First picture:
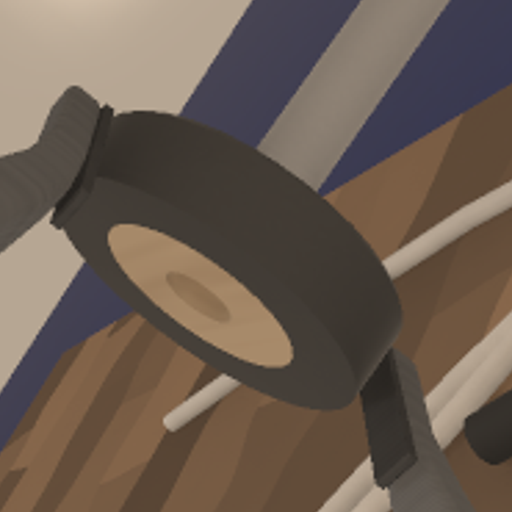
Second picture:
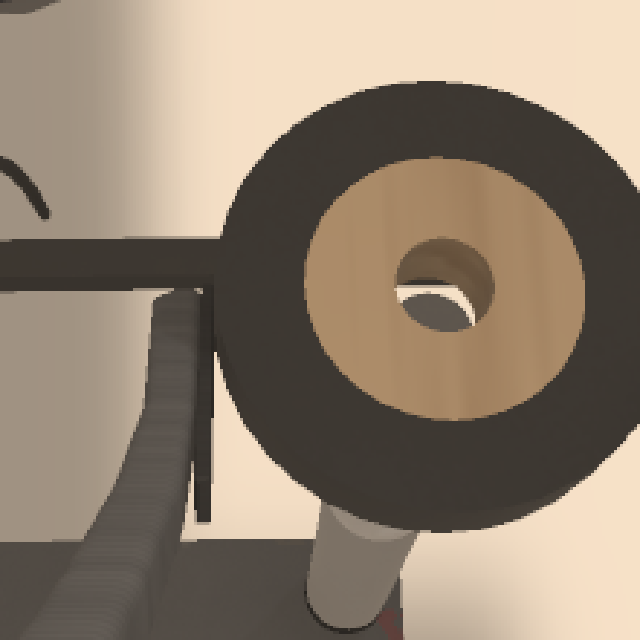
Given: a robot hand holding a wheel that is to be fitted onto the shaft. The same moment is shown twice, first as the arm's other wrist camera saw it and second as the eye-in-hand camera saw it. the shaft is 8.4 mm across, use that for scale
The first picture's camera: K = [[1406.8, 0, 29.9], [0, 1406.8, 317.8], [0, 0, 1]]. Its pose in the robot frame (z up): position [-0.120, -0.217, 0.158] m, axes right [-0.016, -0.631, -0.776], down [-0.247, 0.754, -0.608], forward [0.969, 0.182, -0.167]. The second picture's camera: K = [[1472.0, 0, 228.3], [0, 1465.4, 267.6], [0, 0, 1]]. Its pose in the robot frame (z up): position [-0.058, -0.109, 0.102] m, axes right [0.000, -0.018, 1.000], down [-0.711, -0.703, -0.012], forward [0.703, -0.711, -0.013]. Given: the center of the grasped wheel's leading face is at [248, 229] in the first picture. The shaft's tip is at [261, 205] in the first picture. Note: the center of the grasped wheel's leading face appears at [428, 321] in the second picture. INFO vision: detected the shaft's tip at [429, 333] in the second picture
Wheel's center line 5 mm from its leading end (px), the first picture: [223, 263]
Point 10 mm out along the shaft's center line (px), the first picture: [212, 274]
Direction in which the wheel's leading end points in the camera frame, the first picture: [0.60, -0.77, 0.23]
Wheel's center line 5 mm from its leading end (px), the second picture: [436, 303]
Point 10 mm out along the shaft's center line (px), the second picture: [441, 296]
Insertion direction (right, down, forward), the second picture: [0.02, 0.38, 0.93]
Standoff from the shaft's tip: 3.2 mm
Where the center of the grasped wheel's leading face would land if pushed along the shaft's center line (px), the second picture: [424, 332]
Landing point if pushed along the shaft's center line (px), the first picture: [263, 208]
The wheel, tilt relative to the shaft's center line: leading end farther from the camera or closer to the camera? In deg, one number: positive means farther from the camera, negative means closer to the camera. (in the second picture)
+1
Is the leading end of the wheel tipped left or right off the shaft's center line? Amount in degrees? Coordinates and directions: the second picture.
Left, 2°
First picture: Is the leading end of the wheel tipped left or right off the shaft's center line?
Right
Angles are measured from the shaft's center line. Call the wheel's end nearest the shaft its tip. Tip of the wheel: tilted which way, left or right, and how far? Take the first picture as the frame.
2° to the right
